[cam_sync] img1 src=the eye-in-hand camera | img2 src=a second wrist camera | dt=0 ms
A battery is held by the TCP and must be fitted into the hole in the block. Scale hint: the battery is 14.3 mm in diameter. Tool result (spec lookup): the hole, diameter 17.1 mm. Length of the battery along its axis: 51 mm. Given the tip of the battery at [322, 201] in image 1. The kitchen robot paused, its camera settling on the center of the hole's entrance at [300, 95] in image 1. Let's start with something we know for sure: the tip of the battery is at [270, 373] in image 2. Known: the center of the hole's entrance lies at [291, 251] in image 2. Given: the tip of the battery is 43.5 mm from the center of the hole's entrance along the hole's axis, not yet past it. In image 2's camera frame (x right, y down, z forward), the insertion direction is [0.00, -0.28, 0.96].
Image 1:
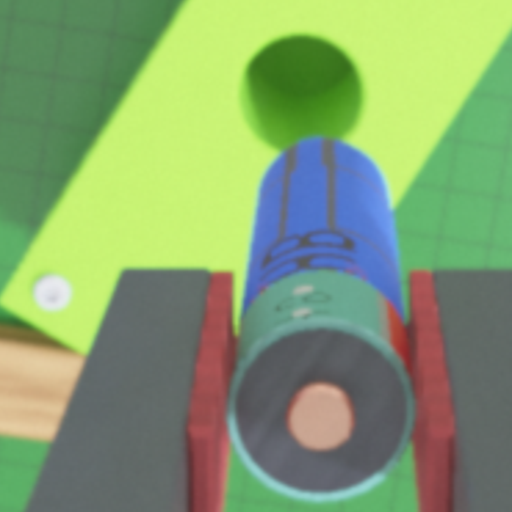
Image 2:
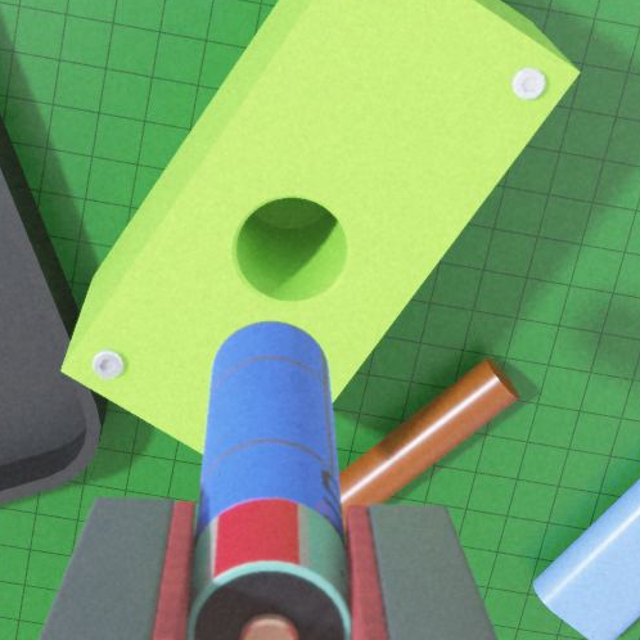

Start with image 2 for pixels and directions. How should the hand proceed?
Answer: Shift the battery 3.2 mm right and 1.0 mm farther from the camera. Then slide it straight in.
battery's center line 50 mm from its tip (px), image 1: [320, 412]
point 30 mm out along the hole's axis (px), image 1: [295, 158]
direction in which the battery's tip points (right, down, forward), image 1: [0.00, -0.09, 1.00]
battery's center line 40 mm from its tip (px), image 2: [269, 567]
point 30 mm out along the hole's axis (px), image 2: [295, 333]
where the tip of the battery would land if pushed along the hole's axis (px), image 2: [271, 245]
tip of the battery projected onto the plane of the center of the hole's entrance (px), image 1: [323, 101]
